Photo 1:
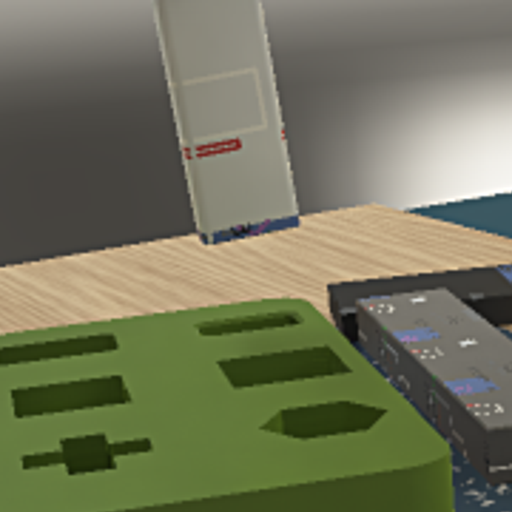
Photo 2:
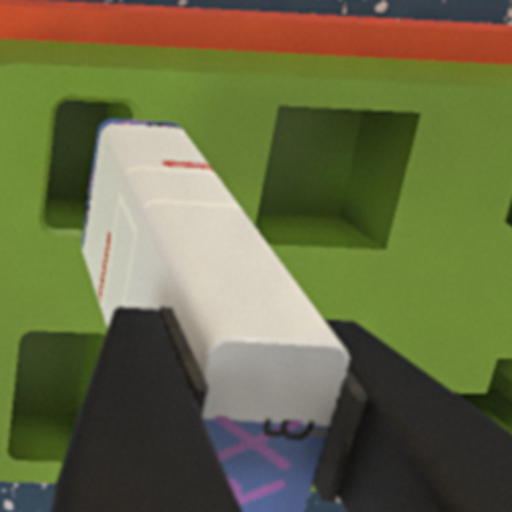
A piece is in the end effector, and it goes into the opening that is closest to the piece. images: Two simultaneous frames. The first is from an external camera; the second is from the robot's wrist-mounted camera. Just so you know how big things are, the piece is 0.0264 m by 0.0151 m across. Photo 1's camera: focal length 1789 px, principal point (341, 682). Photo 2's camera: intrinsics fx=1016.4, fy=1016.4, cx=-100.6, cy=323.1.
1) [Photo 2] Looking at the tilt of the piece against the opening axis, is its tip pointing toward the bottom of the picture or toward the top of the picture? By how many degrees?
4.2° up
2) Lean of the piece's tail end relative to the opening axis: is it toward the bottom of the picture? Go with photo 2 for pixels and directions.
yes
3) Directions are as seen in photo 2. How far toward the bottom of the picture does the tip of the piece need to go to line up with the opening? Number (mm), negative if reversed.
2.3
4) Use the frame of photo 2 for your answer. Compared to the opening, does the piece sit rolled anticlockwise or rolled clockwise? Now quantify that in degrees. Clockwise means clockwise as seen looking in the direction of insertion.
0.0°
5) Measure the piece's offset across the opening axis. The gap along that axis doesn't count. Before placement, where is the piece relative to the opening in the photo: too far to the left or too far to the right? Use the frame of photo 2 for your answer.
It's too far to the right.
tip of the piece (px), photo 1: (249, 233)
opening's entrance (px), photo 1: (249, 323)
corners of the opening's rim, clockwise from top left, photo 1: (196, 323), (291, 311), (302, 322), (204, 336)
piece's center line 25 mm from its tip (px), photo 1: (231, 137)
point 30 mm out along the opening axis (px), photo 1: (237, 212)
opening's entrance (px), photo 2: (88, 168)
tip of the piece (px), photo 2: (130, 191)
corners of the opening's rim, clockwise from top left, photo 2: (57, 100), (136, 104), (117, 233), (43, 230)
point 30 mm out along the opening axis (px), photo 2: (121, 211)
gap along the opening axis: 24.7 mm
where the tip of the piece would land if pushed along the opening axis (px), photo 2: (102, 157)
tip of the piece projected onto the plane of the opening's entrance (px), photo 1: (259, 324)
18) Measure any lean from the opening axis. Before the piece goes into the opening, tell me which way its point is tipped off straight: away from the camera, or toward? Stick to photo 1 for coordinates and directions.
Toward
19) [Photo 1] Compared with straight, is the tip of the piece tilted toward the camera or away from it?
The tip is tilted 2.4° toward the camera.
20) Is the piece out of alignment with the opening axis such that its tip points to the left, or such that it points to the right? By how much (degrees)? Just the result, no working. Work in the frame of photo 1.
4.7° right
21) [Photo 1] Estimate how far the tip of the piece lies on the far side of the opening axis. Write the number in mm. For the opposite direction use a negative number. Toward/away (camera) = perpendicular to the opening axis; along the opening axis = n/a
-2.1
